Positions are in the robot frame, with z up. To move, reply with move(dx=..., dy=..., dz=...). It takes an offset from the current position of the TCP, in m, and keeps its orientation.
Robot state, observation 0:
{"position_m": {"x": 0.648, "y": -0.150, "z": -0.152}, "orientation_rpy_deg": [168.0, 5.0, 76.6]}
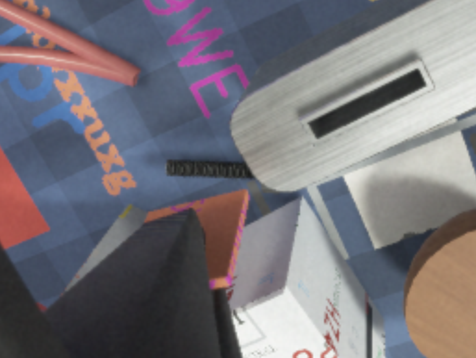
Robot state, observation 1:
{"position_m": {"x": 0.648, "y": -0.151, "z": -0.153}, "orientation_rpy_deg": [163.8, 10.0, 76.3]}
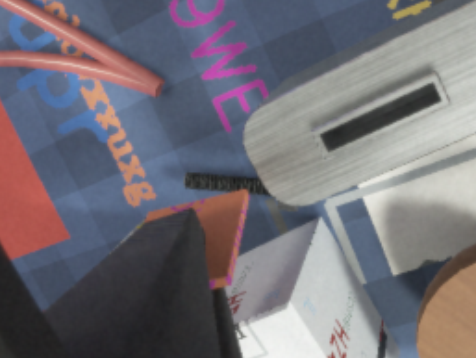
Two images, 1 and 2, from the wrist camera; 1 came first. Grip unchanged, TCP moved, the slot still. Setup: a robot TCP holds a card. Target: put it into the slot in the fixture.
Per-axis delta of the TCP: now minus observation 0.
{"x": 0.000, "y": -0.001, "z": -0.001}
